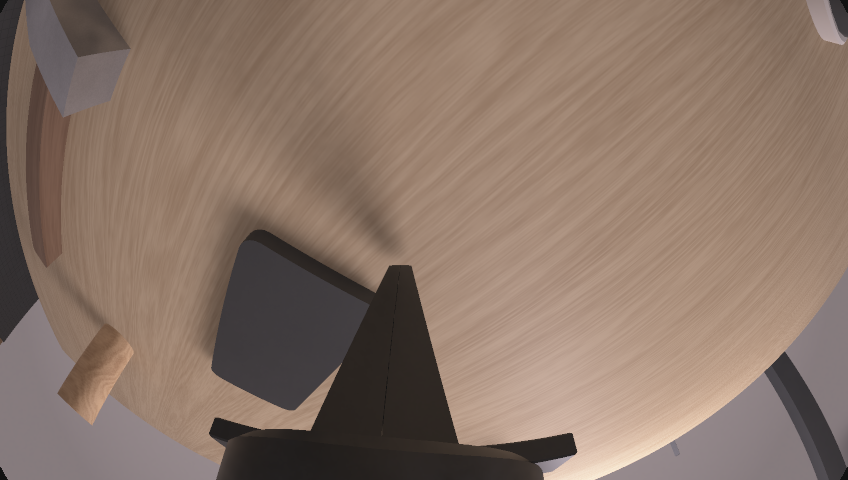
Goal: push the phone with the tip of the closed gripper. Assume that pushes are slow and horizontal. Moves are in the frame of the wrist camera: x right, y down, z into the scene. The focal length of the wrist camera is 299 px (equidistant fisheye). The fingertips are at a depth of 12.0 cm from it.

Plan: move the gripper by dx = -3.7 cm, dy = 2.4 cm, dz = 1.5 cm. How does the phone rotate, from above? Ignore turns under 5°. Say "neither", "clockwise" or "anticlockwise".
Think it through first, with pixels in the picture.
The push goes from (400, 269) to (327, 314).
In the picture, it goes mostly left.
The center of mass is at (274, 348).
The push's line passes through the center of mass.
Pushing left, through the center of mass, slides it with almost no turn.
Answer: neither

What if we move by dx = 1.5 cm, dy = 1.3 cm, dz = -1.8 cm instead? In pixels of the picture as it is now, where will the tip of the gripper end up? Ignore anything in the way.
(439, 311)

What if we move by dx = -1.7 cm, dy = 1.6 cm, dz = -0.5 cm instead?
(359, 308)
